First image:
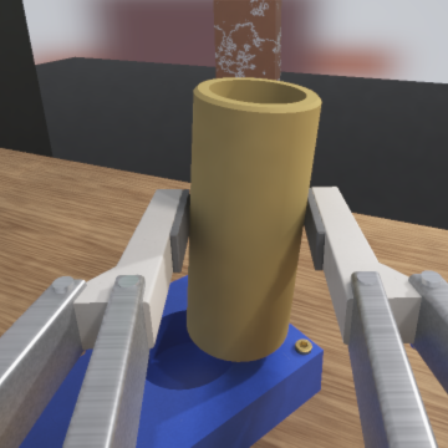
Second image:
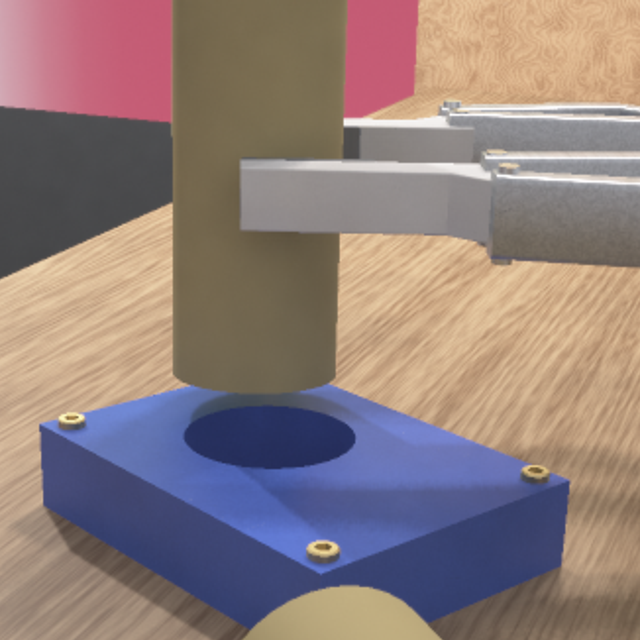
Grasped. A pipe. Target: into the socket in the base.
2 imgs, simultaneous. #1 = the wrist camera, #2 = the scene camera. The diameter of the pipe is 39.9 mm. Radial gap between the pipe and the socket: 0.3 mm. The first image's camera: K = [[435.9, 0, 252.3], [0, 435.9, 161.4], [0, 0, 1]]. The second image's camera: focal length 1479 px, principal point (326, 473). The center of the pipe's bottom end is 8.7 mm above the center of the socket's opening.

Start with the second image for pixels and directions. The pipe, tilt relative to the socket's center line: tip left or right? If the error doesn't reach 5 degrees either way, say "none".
none
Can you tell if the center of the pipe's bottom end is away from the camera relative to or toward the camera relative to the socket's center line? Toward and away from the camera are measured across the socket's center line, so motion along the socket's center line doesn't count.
Away
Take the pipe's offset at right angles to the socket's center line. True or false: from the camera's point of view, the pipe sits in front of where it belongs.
False
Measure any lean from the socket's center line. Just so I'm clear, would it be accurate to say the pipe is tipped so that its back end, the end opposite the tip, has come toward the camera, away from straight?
No
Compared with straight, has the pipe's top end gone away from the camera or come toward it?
Away
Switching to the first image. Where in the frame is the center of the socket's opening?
(187, 345)
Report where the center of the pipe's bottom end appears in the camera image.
(237, 320)
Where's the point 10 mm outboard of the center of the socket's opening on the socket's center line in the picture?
(185, 325)
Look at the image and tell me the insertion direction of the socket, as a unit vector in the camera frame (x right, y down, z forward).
[0.01, 0.93, 0.38]
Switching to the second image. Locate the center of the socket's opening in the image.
(269, 435)
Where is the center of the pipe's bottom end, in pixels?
(254, 373)
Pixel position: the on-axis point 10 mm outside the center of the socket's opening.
(270, 395)
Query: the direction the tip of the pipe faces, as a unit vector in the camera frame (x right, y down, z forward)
[-0.03, 0.95, 0.31]
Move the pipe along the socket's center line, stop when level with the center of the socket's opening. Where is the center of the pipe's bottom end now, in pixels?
(254, 406)
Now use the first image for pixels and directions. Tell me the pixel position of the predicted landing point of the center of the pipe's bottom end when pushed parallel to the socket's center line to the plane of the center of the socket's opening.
(238, 337)
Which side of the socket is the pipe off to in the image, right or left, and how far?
Right, 20 mm
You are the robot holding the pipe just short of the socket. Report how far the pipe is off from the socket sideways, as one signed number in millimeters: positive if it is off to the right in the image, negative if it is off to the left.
+20 mm
